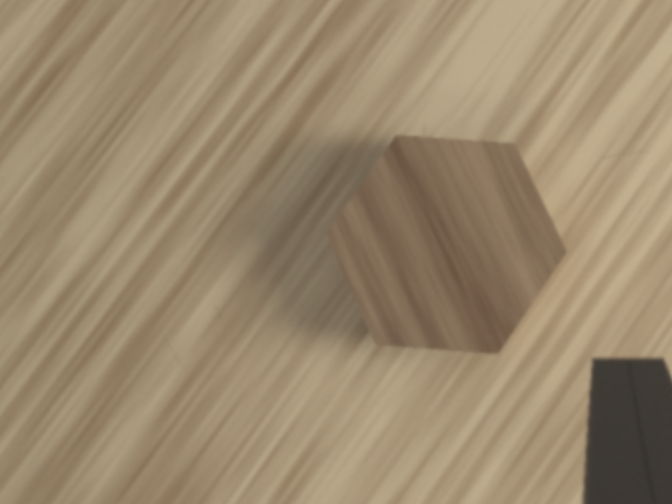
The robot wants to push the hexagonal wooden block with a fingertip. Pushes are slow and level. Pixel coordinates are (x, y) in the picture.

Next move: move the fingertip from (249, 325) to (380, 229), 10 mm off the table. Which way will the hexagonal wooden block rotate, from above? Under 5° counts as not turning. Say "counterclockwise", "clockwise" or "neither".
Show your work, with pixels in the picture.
In the picture, it goes mostly right.
The center of mass is at (449, 243).
The push's line passes above the center of mass.
Pushing right, above the center of mass, turns it clockwise.
Answer: clockwise
